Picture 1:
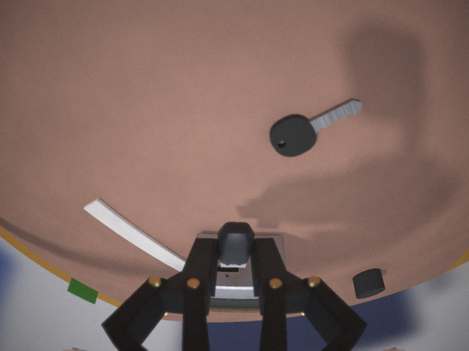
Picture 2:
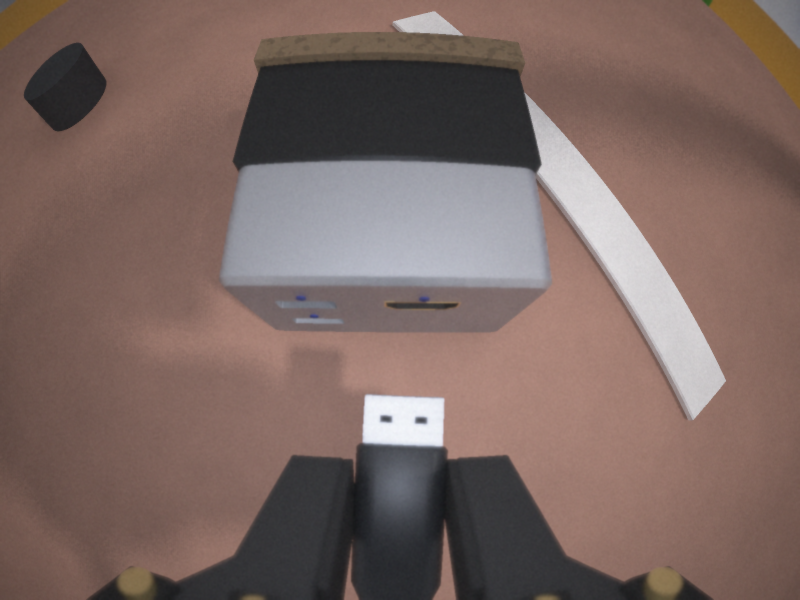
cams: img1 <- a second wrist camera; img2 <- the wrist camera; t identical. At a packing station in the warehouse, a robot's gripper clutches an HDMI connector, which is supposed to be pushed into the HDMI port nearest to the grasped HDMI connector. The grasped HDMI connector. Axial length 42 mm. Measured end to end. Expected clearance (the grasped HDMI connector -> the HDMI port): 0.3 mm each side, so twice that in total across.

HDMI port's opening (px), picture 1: (227, 268)
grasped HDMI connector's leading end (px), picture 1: (233, 263)
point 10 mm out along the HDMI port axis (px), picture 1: (227, 262)
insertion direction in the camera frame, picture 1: [0.00, 0.72, 0.70]
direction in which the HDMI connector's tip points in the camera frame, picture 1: [-0.04, 0.69, 0.72]
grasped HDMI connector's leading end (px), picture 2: (404, 396)
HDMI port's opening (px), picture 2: (421, 305)
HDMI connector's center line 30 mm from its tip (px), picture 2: (397, 554)
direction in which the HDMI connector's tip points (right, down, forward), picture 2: [0.04, -0.95, 0.32]
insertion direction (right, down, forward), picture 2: [0.00, -0.96, 0.28]
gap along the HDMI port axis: 19 mm
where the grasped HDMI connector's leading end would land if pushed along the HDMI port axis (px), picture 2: (404, 299)
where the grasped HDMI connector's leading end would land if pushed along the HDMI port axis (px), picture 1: (233, 275)
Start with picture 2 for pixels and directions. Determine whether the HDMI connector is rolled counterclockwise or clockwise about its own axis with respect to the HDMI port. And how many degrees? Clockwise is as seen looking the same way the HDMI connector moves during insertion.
counterclockwise, 2°
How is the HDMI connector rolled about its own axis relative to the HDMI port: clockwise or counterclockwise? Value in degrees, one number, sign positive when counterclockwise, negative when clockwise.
2
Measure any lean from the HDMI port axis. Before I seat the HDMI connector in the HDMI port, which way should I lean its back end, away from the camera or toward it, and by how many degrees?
Away from the camera, by 2 degrees.
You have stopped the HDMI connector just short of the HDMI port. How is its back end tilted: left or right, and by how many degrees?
Left, 2°
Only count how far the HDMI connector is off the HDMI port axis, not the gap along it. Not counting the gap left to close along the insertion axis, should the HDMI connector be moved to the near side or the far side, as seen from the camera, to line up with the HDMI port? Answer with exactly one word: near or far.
far
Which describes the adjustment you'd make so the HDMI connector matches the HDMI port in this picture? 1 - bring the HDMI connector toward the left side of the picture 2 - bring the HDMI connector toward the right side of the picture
2
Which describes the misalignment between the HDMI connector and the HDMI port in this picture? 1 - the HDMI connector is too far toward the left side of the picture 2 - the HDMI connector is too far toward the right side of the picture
1
